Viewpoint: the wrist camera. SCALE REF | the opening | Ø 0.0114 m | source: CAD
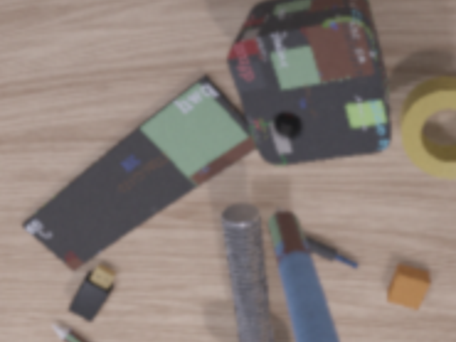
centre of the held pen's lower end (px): [278, 208]
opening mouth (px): [287, 126]
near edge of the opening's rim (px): [289, 113]
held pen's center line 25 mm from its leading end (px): [289, 244]
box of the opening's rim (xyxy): [272, 112, 301, 138]
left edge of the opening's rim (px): [272, 122]
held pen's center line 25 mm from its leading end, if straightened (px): [267, 255]
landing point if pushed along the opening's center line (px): [294, 131]
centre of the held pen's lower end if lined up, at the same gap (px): [269, 201]
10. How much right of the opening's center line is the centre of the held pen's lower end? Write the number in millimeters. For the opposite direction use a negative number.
3
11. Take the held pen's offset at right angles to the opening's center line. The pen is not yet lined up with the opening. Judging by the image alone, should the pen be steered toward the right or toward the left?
Toward the left
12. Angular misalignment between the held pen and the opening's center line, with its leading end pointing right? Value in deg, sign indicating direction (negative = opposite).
-12
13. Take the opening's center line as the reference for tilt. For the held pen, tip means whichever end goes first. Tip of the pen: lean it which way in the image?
Right
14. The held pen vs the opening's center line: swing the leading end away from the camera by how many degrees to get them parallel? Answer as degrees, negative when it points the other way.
-12
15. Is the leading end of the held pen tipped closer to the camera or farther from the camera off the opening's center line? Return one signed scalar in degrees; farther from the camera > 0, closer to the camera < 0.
12
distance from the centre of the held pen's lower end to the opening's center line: 4 mm
